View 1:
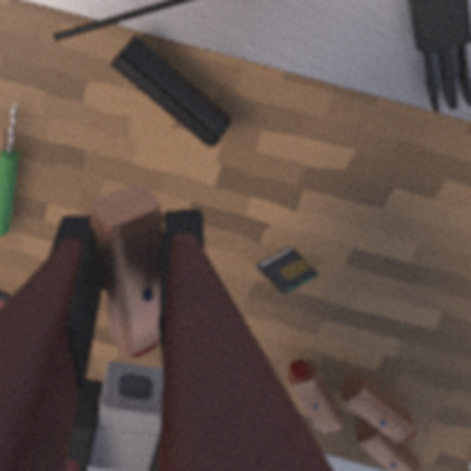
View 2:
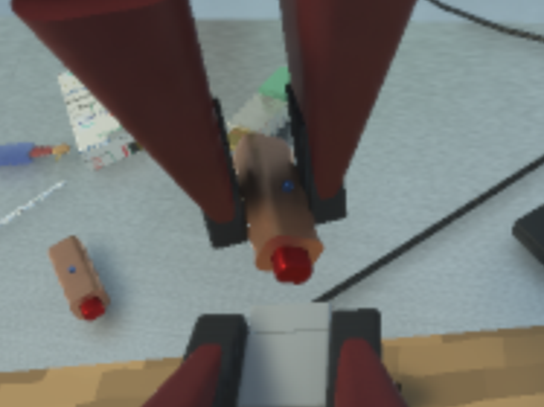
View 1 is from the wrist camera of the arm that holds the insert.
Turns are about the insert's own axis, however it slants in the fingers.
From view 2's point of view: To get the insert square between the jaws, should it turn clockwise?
no
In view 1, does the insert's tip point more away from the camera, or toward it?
away
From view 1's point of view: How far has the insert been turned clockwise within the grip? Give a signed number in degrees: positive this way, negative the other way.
-31
